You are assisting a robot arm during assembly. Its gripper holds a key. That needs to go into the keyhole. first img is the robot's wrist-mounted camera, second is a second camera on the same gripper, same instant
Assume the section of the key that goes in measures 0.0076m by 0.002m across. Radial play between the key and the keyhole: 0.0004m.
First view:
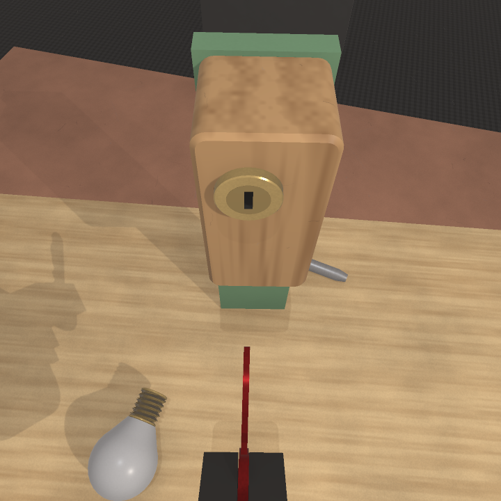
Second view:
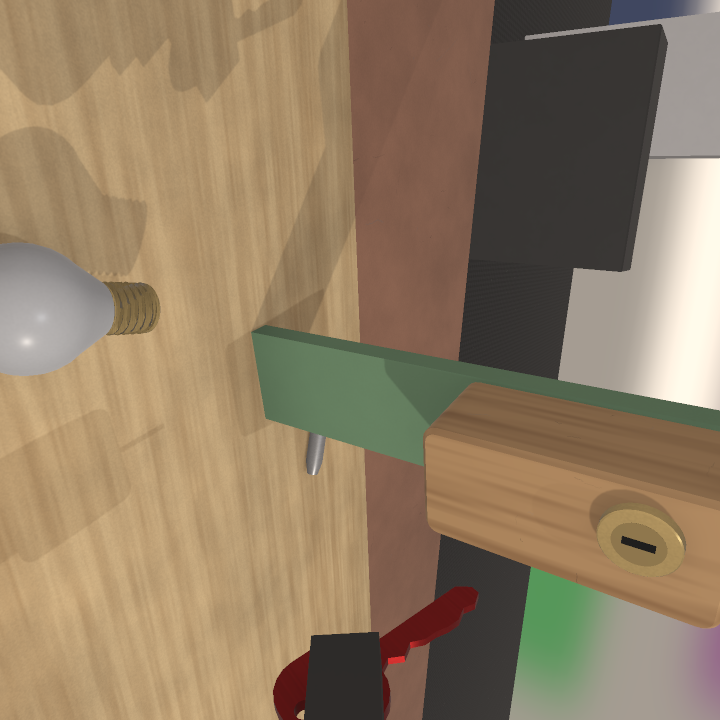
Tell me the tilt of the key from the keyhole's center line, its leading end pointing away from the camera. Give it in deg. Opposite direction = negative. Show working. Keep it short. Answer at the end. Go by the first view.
If it were straight, the key would be seen about 72° from end-on
It's seen about 92° from end-on
Its rear end leans 92 - 72 = 20° away from the camera, so its leading end points towards the camera
Answer: -20
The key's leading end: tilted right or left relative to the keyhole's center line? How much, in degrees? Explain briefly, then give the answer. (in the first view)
Leading end at (246, 346)
30 mm back along its center line: (244, 447)
If it were straight, that would be at (245, 451)
The difference has a component of 1.5 px left
At about 3.41 px/mm, that's 1.5 / 3.41 = 0.4 mm
Its rear end leans asin(0.4 / 30) = 1° that way, so its leading end points right
Answer: right, 1 degree
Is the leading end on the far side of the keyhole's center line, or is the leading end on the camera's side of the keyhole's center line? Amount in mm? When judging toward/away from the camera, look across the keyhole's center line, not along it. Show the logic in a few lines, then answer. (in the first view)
The first view: leading end at (246, 346), keyhole at (248, 200)
The second view: leading end at (475, 592), keyhole at (638, 544)
Let g be the gap along the axis, d the offset away from the first view's camera, and s the offset to the right in the first view
s ≈ 0.1 mm
In the first view it looks 46.5 mm out along the axis: 0.78 g + 0.63 d = 46.5
In the second view it looks -30.7 mm across the axis (right is positive): -1.0 d + 0.08 s = -30.7
Solving: g = 34.8 mm, d = 30.7 mm
Answer: far side, 30.7 mm
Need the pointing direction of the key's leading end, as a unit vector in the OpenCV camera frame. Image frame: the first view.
[0.03, -0.98, 0.19]
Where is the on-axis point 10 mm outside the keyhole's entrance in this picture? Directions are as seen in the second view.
(631, 570)
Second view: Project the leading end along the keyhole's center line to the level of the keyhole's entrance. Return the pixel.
(522, 509)
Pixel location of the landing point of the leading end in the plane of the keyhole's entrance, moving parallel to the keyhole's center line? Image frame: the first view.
(248, 253)
